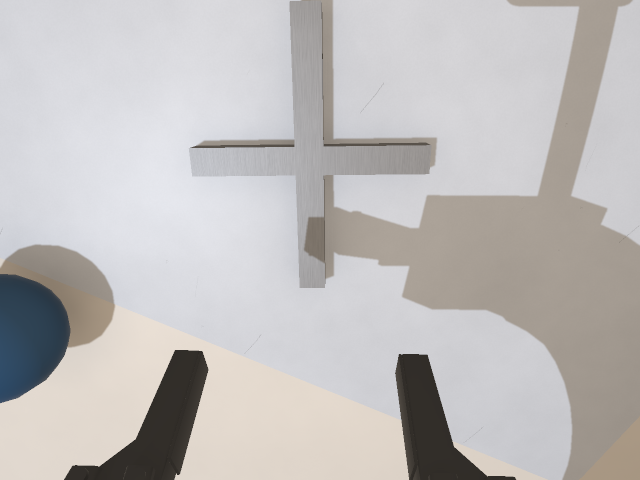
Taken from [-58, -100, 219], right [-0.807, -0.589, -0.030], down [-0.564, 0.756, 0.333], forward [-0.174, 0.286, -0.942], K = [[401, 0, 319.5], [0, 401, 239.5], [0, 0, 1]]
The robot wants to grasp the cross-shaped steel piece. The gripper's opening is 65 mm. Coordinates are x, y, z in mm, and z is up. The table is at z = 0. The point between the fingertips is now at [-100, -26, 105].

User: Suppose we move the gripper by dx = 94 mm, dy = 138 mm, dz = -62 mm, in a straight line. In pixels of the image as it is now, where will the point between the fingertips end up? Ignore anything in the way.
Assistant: [21, 374]

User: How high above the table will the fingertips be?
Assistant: 43 mm

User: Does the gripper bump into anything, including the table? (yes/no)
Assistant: yes
